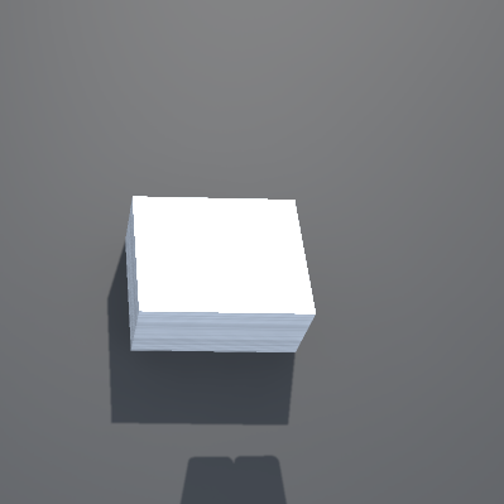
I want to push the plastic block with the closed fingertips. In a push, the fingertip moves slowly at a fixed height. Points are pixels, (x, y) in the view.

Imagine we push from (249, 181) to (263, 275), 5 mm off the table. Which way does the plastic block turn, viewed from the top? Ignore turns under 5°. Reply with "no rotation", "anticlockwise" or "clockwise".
clockwise
